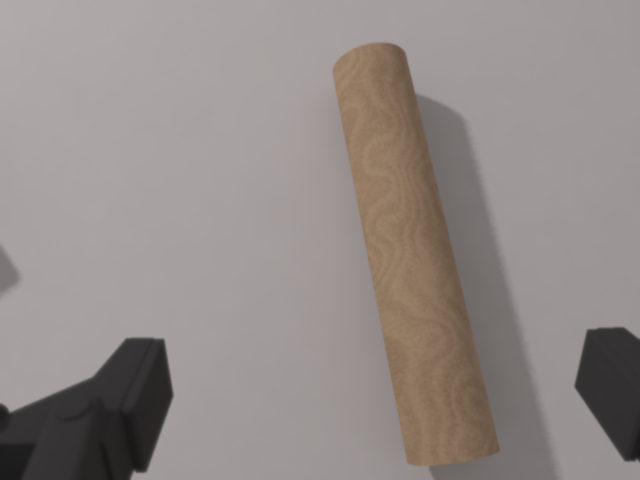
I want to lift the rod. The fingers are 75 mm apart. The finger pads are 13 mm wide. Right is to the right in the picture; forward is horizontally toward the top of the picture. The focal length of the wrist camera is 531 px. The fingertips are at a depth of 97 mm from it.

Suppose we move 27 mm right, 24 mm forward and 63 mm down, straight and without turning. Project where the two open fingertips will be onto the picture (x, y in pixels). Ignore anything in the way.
(317, 295) and (559, 290)

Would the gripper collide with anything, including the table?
No

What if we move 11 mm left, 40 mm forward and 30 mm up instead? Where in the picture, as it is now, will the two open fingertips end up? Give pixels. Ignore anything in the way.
(63, 78) and (567, 69)
